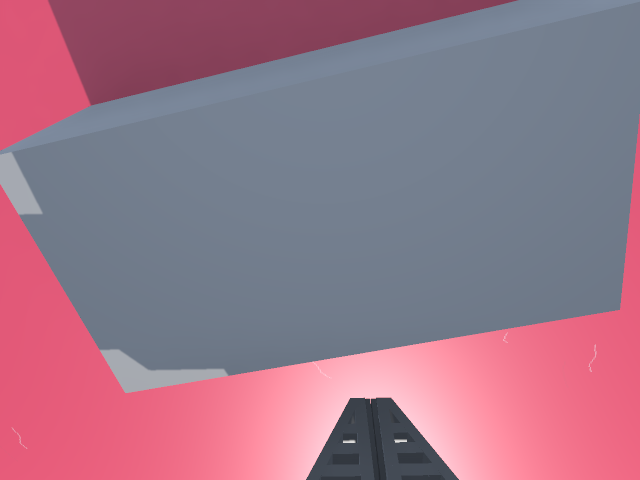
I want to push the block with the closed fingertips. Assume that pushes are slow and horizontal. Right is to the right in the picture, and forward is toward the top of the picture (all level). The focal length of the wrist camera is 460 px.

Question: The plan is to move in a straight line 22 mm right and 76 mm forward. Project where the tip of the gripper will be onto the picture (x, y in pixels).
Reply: (502, 131)

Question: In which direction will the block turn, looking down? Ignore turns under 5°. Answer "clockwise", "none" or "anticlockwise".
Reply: anticlockwise
